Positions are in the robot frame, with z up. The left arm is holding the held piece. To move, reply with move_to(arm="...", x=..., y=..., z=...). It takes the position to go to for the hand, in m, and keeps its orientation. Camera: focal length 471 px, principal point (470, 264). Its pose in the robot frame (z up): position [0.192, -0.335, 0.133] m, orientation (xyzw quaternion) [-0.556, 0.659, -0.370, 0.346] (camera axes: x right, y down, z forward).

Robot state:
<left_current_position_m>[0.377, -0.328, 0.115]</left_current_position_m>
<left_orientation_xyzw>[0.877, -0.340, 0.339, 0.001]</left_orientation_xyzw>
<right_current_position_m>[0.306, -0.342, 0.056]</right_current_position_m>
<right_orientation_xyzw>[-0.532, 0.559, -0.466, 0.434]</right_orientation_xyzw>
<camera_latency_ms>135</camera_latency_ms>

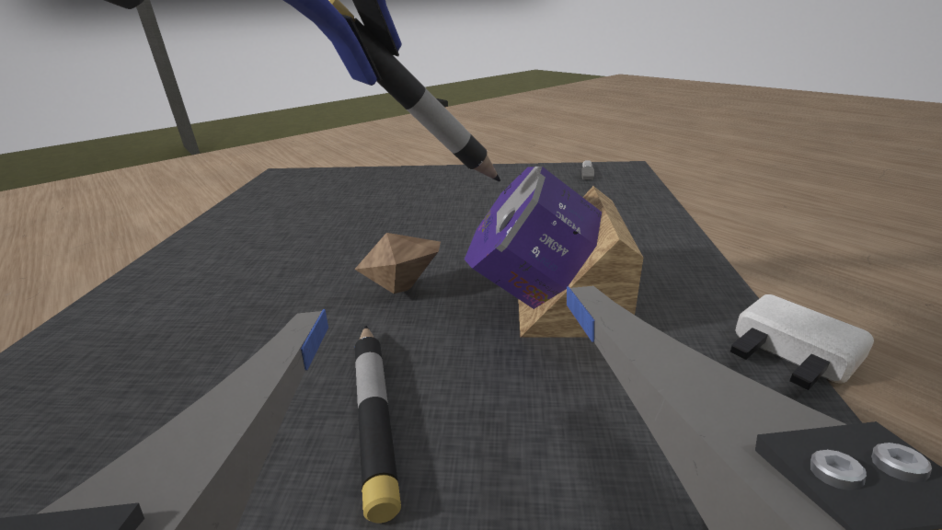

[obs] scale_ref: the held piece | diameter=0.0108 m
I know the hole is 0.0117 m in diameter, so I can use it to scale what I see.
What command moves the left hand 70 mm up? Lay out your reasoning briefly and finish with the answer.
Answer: Now at [0.377, -0.328, 0.115]
Move by [0.000, 0.000, 0.070]
x: 0.377 + 0.000 = 0.377
y: -0.328 + 0.000 = -0.328
z: 0.115 + 0.070 = 0.185
Answer: move_to(arm="left", x=0.377, y=-0.328, z=0.185)
